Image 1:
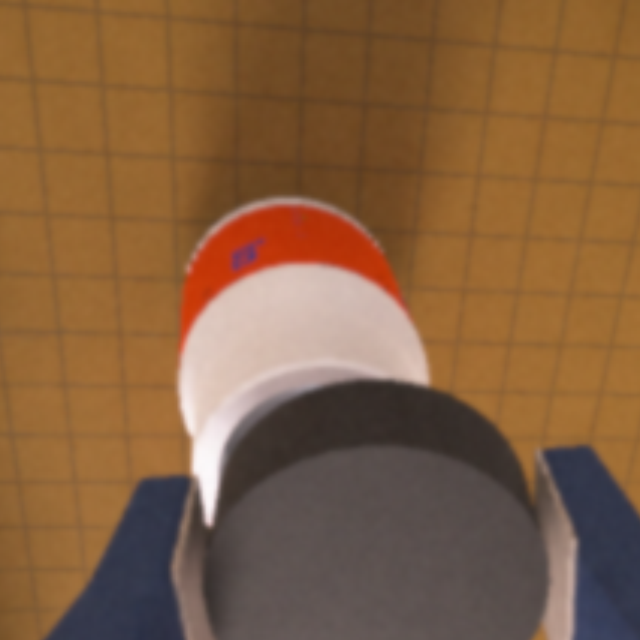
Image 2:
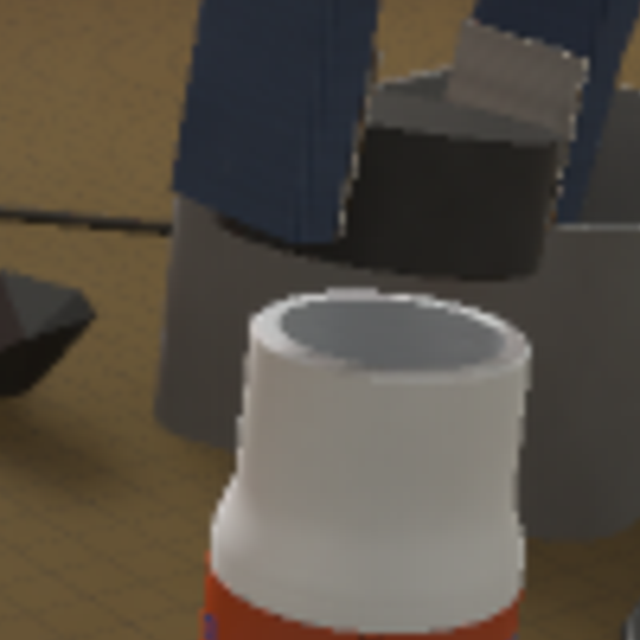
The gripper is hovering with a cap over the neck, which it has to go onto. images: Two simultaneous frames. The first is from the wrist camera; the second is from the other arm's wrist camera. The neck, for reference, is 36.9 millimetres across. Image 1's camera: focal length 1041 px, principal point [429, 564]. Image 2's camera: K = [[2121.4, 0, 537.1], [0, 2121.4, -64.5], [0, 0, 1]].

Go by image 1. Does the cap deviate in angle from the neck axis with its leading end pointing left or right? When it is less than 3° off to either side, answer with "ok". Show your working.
Leading end at [374, 519]
10 mm back along its center line: [376, 562]
If it were straight, that would be at [384, 560]
The difference has a component of 8.2 px left
At about 7.77 px/mm, that's 8.2 / 7.77 = 1.1 mm
Its tail end leans asin(1.1 / 10) = 6° that way, so its leading end points right
So: Right
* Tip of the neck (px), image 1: [322, 478]
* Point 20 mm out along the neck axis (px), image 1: [336, 555]
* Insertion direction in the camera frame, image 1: [-0.17, -0.58, 0.80]
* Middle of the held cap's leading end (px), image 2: [376, 241]
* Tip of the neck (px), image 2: [392, 331]
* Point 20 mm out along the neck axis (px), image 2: [408, 182]
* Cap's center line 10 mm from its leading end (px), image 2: [389, 164]
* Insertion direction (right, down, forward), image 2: [-0.11, 0.99, 0.10]
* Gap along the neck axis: 13.1 mm
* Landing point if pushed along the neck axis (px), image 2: [365, 339]
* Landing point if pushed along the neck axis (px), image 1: [362, 470]
